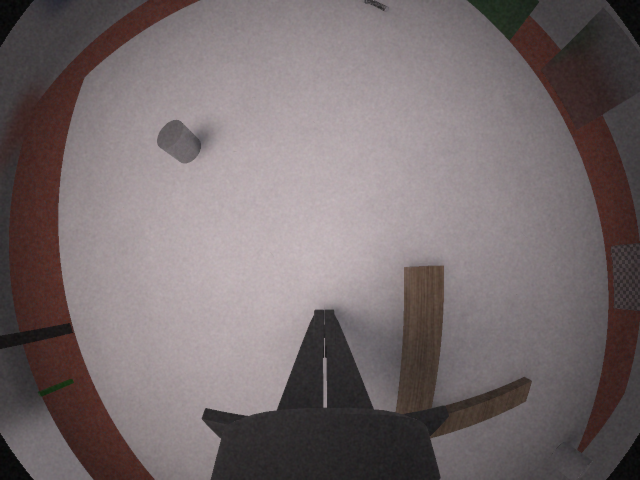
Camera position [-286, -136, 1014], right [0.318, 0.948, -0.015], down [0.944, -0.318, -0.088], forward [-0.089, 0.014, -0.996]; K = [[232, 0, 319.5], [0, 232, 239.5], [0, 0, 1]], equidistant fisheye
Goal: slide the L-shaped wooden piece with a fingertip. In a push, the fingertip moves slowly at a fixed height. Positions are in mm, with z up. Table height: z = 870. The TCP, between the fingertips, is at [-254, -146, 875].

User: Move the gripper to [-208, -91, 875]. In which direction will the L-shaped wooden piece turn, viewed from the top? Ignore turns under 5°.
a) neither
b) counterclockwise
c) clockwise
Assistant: c
